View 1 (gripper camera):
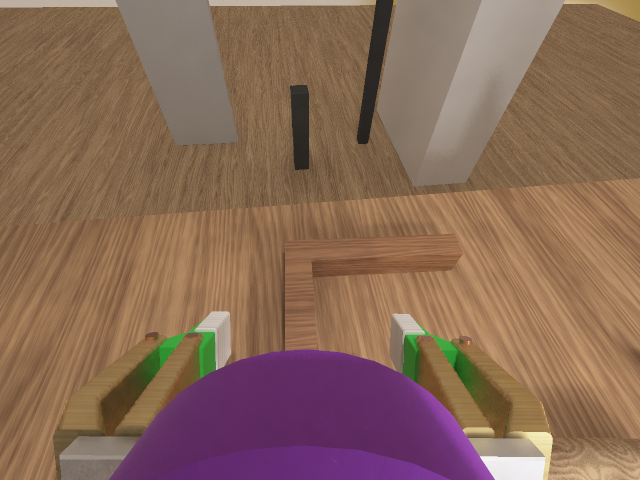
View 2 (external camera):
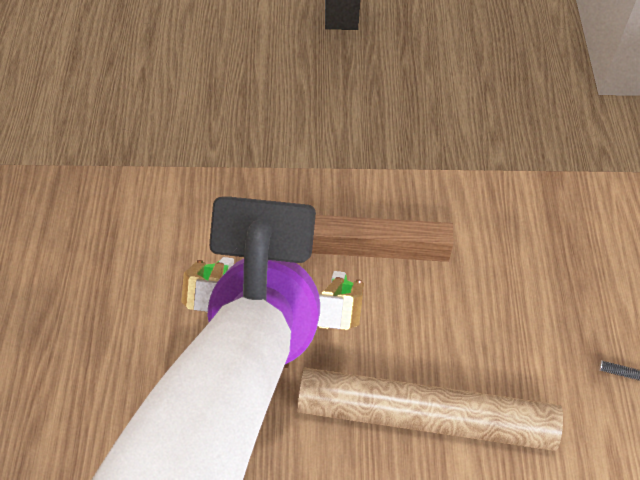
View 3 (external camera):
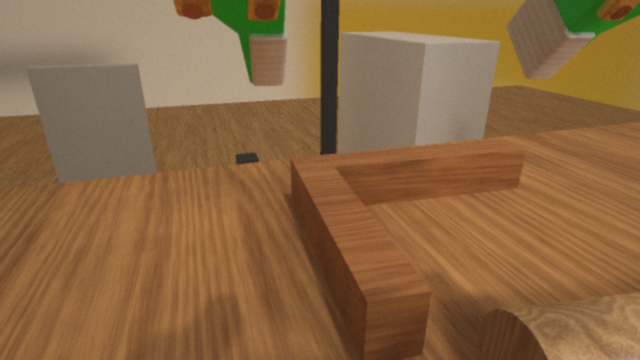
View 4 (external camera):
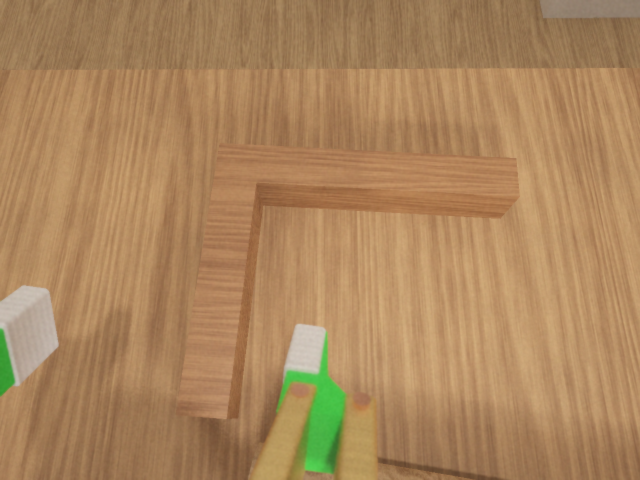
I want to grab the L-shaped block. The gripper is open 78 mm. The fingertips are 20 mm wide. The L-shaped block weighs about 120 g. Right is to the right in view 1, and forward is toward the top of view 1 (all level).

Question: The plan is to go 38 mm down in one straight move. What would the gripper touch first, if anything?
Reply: Nothing
